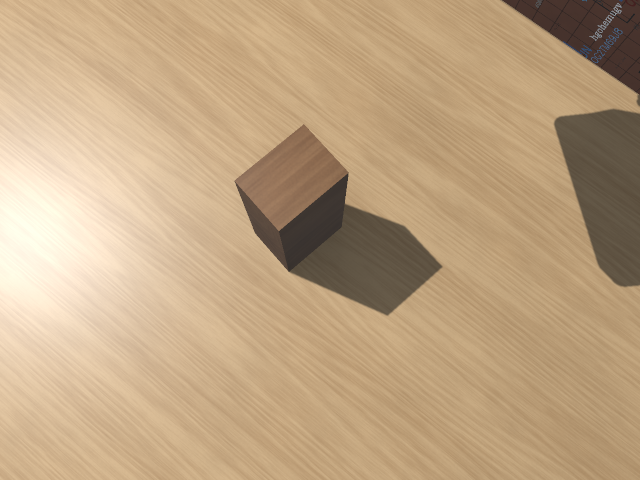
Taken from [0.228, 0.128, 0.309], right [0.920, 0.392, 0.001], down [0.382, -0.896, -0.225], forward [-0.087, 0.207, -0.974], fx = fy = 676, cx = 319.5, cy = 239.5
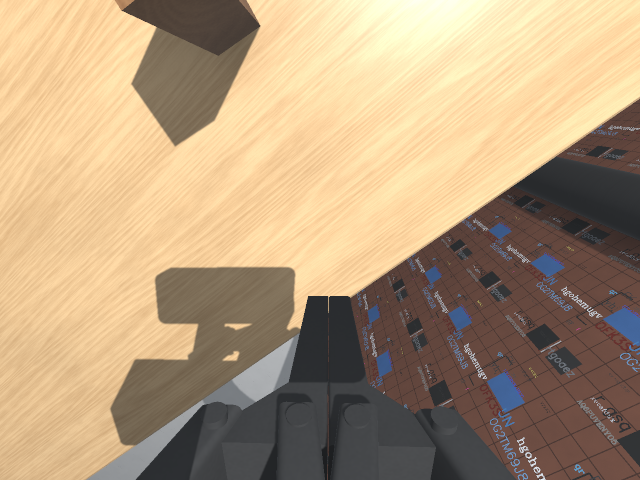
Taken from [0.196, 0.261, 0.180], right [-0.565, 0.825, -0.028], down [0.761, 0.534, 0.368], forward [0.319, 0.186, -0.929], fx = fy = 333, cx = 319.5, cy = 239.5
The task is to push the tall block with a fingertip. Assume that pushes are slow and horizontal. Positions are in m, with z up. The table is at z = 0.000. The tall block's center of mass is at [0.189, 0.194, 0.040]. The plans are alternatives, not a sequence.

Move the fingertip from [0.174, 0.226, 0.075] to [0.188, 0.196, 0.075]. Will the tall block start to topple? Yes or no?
Yes

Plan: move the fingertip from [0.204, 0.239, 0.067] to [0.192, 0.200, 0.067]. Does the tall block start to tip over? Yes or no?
Yes
